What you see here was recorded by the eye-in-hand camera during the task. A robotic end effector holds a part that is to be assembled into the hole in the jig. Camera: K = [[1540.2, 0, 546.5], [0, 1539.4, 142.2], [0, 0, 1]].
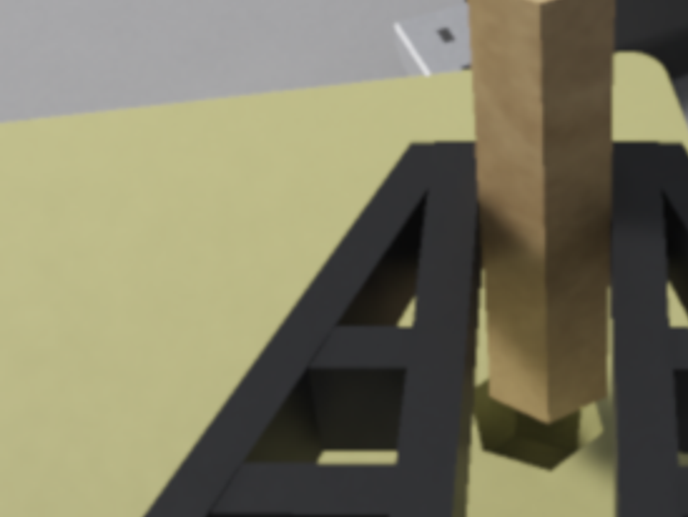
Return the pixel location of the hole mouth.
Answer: (535, 411)
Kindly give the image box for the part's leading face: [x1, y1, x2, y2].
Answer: [490, 324, 607, 420]
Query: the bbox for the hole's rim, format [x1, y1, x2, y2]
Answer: [470, 356, 601, 469]
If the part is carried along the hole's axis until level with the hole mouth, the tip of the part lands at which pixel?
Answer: (545, 411)
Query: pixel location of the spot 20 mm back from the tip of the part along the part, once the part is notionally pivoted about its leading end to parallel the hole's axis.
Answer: (567, 190)
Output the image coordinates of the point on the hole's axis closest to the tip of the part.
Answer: (539, 370)
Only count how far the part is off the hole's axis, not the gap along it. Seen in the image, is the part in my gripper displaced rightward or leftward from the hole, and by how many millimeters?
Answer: Rightward, 0.8 mm
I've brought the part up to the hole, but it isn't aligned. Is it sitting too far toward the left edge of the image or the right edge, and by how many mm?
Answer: The right edge, 0.8 mm
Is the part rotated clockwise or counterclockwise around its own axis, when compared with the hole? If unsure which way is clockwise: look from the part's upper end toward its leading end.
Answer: clockwise
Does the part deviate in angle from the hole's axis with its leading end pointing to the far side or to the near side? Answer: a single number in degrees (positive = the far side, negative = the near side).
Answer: -5
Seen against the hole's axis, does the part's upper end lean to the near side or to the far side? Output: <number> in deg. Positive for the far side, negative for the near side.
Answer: 5
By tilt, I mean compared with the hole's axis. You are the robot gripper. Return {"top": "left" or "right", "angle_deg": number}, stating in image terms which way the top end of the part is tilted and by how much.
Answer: {"top": "left", "angle_deg": 4}
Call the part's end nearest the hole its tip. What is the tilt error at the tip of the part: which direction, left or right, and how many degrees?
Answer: Right, 4°
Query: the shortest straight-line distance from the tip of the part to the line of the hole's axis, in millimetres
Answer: 0.8
